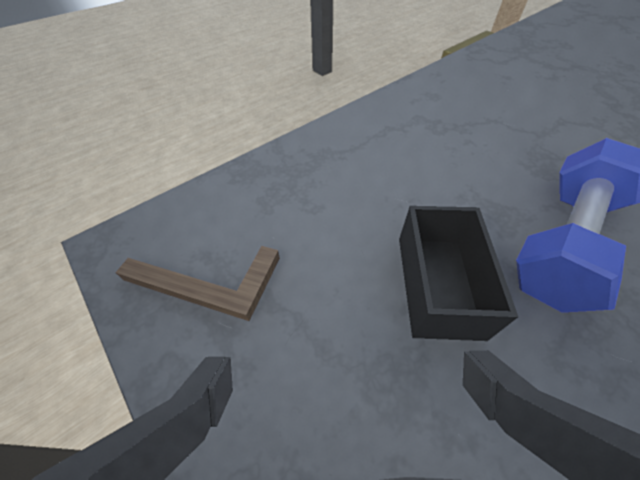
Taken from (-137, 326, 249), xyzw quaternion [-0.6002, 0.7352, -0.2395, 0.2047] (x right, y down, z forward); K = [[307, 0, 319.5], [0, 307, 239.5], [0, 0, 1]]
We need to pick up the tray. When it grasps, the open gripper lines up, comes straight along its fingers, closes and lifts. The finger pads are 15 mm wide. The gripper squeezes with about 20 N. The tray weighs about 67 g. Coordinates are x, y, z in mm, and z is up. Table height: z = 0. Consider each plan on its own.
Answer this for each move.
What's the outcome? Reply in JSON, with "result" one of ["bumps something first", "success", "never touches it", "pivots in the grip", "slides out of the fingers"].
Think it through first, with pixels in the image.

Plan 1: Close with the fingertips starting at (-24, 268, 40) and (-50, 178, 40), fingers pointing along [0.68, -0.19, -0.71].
Open fingertips: (367, 274) and (491, 281)
Their height above the table: 40 mm
Way in: a finger hits the tray at (512, 301).
Answer: {"result": "bumps something first"}

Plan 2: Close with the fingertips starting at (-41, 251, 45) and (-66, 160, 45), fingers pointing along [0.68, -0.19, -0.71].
Open fingertips: (397, 285) and (529, 293)
Their height above the table: 45 mm
Way in: clear.
The fingers overlap it by 13 mm from their tips.
Width at the pads: 60 mm
Once gripped, the pads press on it head-on.
Weight: about 67 g
Center of mass: (445, 273)
The pads can hold that.
Answer: {"result": "success"}

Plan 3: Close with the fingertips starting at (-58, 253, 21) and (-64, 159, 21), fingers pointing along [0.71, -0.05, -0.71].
Open fingertips: (396, 320) and (512, 305)
Their height above the table: 21 mm
Way in: clear.
The fingers overlap it by 33 mm from their tips.
Width at the pads: 62 mm
Once gripped, the pads press on it about 5° from head-on.
Weight: about 67 g
Center of mass: (445, 273)
The pads can hold that.
Answer: {"result": "success"}
